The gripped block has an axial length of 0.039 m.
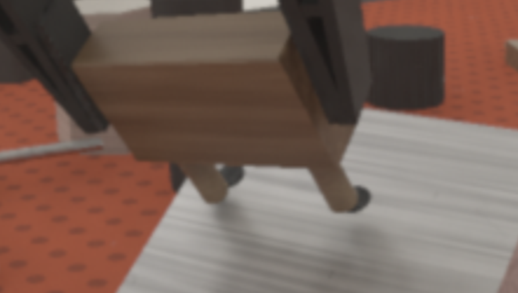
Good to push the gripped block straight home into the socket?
Not yet. Tilt the gripped block's back end 4° to the right and 3° toward the viewer, pivoting on its leading end. Roll it 4° clockwise, as seen from its back end. Move the gripped block 2.7 mm to the right and 4.0 mm away from the viewer. Then slide it straight in.
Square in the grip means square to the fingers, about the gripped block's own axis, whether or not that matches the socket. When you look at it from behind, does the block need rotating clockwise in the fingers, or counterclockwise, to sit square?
counterclockwise
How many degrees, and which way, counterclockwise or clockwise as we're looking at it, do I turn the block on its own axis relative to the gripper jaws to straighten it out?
6 degrees counterclockwise
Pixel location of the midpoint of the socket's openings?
(289, 187)
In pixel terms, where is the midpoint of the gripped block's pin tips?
(278, 199)
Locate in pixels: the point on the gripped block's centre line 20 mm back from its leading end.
(231, 122)
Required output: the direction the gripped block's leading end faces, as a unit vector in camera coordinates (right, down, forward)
[0.43, 0.65, 0.62]
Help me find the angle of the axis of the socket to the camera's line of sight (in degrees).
44
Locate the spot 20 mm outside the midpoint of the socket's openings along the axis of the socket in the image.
(253, 112)
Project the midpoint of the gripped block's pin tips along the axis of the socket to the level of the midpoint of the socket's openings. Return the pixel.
(282, 208)
